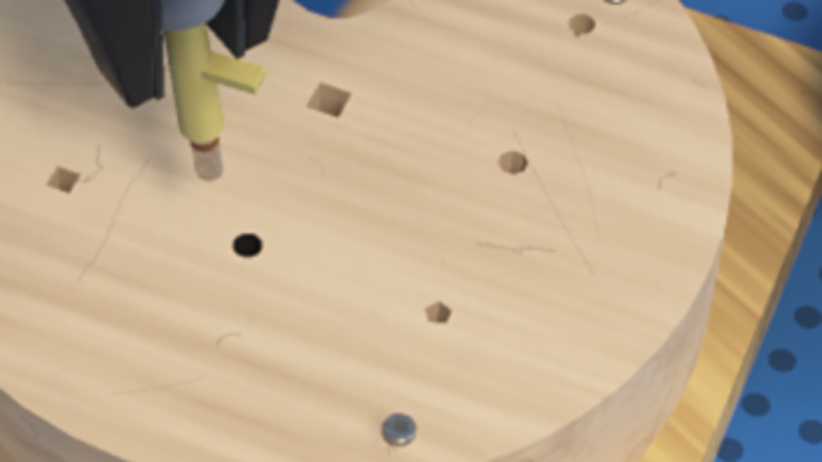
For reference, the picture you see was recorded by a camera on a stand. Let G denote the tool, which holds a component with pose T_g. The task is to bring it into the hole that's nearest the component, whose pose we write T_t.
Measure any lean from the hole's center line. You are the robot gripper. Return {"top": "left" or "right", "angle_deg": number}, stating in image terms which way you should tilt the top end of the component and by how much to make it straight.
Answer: {"top": "right", "angle_deg": 5.0}
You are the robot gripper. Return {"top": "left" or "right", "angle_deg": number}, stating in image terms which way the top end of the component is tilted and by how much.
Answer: {"top": "left", "angle_deg": 5.0}
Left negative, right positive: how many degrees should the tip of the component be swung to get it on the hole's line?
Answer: -5.0°
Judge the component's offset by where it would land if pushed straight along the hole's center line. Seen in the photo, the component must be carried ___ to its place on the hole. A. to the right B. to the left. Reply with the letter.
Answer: A
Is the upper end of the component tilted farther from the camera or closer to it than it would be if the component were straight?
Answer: closer
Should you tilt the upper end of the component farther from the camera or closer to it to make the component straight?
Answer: farther
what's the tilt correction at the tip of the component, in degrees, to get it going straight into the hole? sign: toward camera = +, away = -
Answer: +3.2°
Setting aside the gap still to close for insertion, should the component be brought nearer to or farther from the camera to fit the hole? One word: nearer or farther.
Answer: farther
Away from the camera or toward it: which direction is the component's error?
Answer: Toward the camera.
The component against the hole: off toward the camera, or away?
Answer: toward the camera
